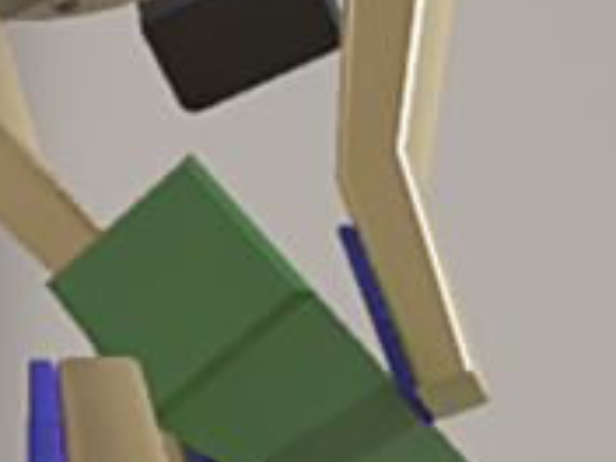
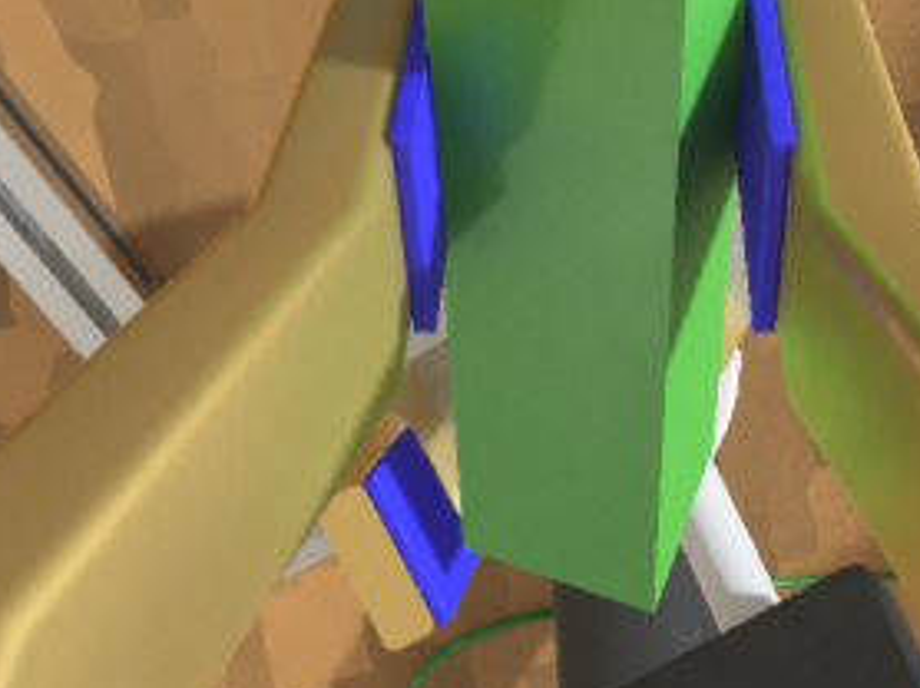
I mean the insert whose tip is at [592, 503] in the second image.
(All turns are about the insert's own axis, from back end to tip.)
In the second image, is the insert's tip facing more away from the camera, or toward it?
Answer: away
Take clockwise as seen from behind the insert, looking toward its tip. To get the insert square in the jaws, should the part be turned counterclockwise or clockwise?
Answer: counterclockwise
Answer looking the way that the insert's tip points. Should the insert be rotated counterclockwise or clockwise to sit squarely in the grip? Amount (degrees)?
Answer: counterclockwise, 20°
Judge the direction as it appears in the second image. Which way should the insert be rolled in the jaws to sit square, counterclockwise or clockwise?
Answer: counterclockwise
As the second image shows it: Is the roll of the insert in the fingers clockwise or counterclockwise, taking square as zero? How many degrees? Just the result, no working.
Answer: clockwise, 20°
